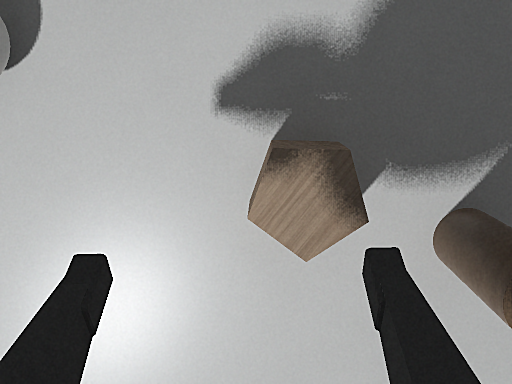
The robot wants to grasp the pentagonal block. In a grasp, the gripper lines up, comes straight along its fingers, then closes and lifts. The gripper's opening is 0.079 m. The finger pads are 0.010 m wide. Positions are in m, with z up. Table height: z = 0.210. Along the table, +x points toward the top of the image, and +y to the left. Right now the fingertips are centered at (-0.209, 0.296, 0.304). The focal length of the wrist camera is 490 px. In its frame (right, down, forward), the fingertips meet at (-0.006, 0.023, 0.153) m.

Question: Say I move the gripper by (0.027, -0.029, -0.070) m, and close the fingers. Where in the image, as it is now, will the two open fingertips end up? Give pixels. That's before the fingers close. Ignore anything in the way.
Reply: (221, 153) and (401, 148)

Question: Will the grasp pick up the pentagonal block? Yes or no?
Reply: Yes
